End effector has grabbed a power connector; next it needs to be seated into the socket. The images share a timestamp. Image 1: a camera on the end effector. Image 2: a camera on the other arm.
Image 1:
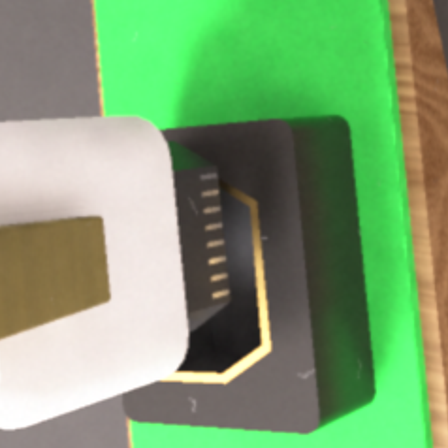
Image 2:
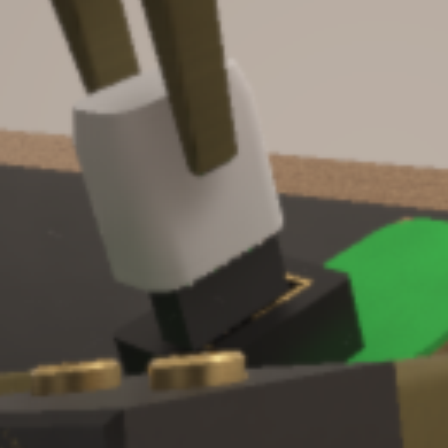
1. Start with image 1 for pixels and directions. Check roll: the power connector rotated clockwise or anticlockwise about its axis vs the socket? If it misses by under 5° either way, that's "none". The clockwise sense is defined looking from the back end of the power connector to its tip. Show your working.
Across its tip, its midline runs from (165, 141) to (184, 330)
Matched to the socket, that would run from (167, 141) to (183, 330)
So it's rolled about 1° anticlockwise
Answer: none
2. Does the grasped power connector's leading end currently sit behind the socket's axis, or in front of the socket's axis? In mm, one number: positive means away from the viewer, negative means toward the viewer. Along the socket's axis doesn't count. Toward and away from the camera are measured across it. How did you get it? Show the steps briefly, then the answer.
Image 1: tip at (175, 235), socket at (203, 276)
Image 2: tip at (217, 312), socket at (232, 304)
Let g be the gap along the axis, d the offset away from image 1's camera, and s the offset downward in image 1
s ≈ -5.5 mm
In image 1 it looks 2.1 mm out along the axis: 0.55 g + 0.84 d + 0.03 s = 2.1
In image 2 it looks -0.7 mm out along the axis: 0.9 g - 0.32 d + 0.31 s = -0.7
Solving: g = 1.7 mm, d = 1.6 mm
Answer: 1.6
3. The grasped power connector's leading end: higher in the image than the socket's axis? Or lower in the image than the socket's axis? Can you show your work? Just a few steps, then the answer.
Tip at (175, 235), socket at (203, 276)
Gap along the axis ≈ 1.7 mm
Pushed straight in, it lands at (182, 233)
Its miss has a component of 45.7 px toward the top of the picture
Scale that way ≈ 8.37 px/mm
Offset = 45.7 / 8.37 = 5.5 mm
Answer: higher
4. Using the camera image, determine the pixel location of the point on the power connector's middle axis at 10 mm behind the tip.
(127, 244)
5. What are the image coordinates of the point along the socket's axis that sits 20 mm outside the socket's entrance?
(105, 300)
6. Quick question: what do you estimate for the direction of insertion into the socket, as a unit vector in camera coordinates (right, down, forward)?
[0.59, 0.01, 0.81]
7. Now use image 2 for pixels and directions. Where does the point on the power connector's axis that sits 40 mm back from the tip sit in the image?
(160, 98)
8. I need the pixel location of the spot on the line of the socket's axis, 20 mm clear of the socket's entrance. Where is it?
(206, 204)
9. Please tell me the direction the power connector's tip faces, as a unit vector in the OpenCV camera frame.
[0.18, 0.90, 0.40]
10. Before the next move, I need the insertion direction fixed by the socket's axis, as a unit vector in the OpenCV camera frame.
[0.18, 0.90, 0.40]
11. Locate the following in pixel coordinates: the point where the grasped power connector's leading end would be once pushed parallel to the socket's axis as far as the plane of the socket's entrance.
(219, 320)
